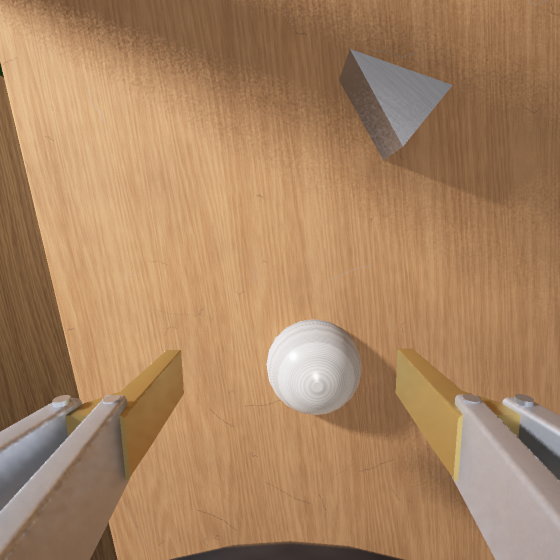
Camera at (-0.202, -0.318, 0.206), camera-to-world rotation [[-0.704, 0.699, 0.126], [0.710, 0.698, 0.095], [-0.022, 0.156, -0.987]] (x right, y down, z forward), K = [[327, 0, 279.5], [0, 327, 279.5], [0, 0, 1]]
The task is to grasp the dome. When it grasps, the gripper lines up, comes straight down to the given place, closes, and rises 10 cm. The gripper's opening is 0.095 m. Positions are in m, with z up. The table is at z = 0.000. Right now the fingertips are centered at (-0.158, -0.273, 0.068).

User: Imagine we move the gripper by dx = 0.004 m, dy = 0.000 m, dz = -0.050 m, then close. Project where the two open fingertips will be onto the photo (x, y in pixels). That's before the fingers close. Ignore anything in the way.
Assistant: (205, 339) and (364, 338)

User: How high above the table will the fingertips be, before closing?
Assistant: 0.018 m

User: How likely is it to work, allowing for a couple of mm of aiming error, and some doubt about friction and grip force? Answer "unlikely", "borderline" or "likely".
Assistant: unlikely
